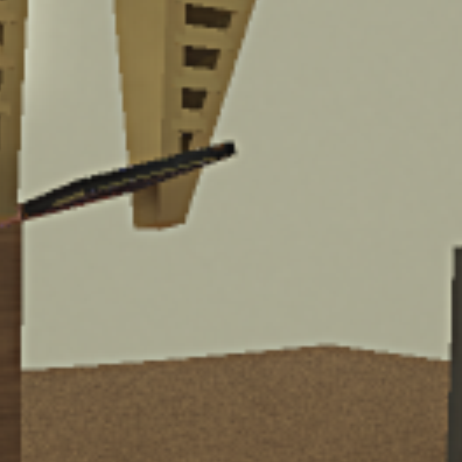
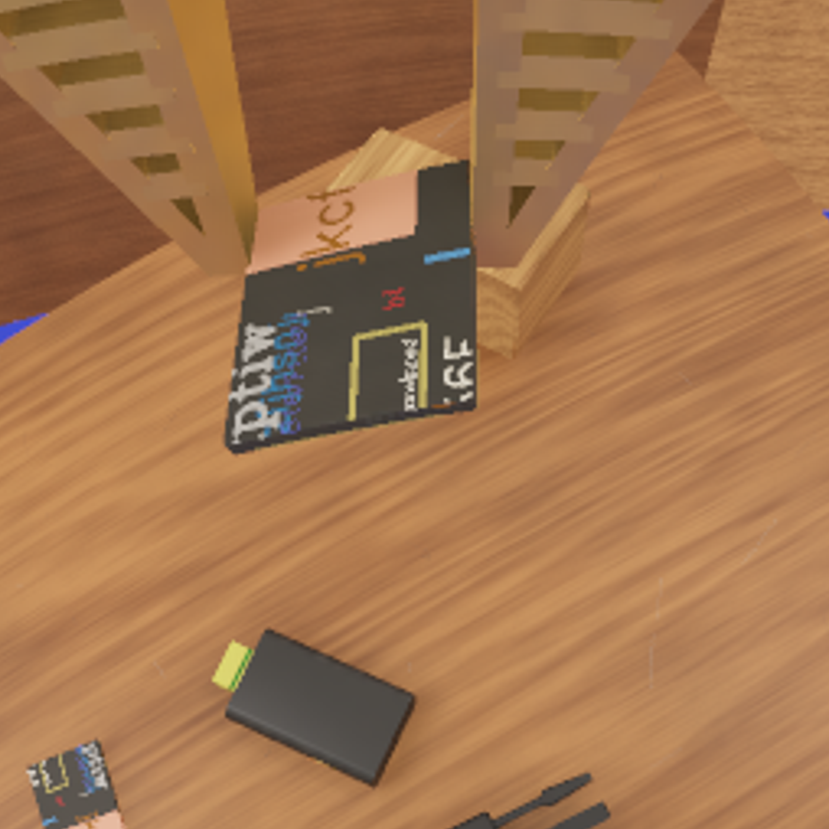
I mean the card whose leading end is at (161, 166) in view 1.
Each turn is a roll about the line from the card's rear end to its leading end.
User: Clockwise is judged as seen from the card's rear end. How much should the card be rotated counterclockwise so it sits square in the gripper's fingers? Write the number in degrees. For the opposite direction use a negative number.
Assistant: 16
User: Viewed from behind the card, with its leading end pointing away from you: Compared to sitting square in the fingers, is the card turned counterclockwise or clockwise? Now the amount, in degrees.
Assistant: clockwise, 16°
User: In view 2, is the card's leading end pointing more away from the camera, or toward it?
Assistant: toward
